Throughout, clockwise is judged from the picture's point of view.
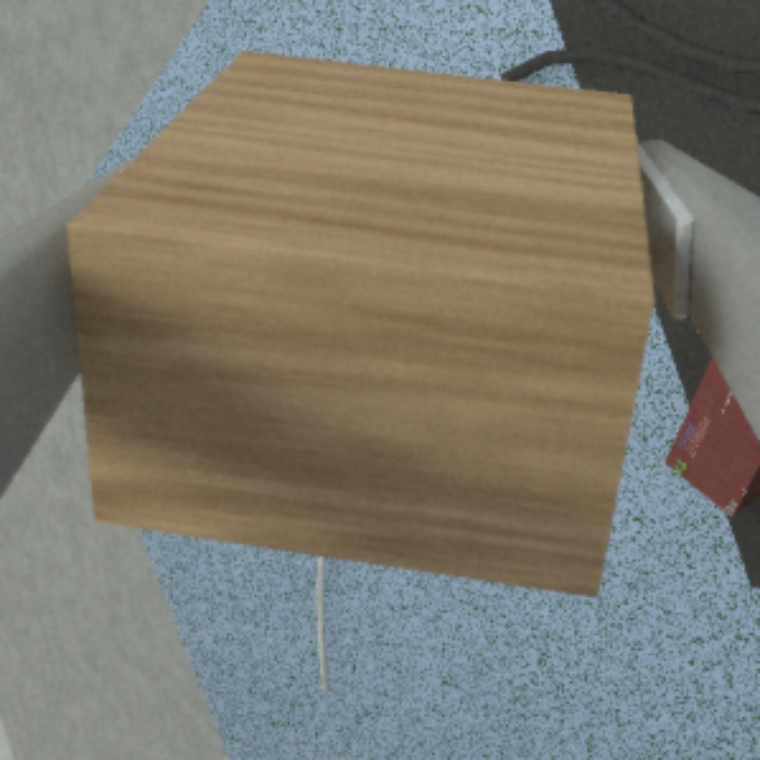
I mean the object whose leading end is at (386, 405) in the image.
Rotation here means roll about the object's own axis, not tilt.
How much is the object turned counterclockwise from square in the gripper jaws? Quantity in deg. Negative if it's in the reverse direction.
-8.6
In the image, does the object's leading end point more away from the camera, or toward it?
Away
